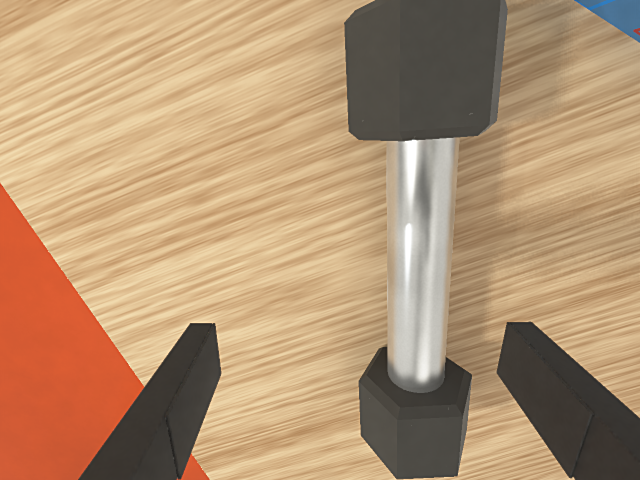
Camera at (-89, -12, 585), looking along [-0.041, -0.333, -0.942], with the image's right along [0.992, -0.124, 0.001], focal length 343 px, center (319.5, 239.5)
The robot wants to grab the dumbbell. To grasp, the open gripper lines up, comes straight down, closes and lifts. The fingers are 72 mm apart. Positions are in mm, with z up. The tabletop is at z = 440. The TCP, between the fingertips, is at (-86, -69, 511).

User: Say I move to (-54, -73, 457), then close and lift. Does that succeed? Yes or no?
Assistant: Yes

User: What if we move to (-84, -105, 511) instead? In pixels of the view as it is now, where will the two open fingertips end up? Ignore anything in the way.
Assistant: (253, 453) and (502, 452)

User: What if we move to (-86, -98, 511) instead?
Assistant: (241, 434) and (495, 434)
